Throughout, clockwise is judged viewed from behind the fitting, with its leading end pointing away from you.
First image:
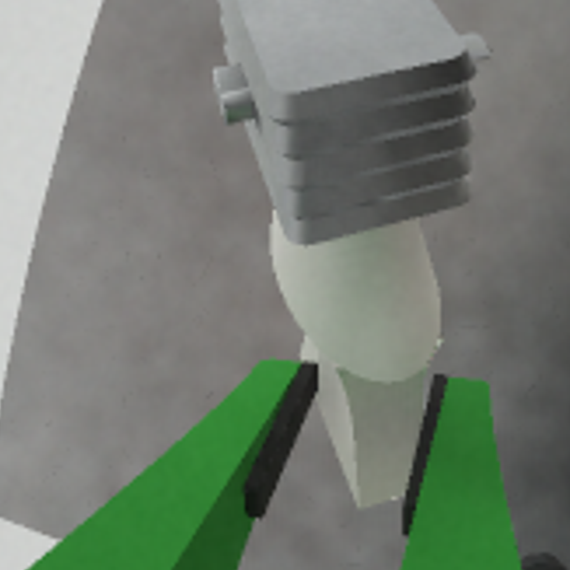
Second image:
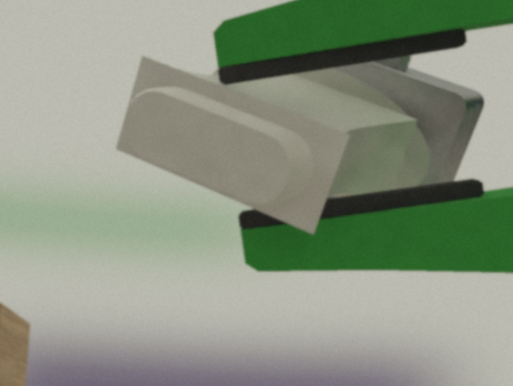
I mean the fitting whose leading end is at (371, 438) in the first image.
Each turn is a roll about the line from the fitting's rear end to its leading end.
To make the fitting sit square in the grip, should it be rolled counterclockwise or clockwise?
clockwise
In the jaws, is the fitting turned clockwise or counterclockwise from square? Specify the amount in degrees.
28° counterclockwise
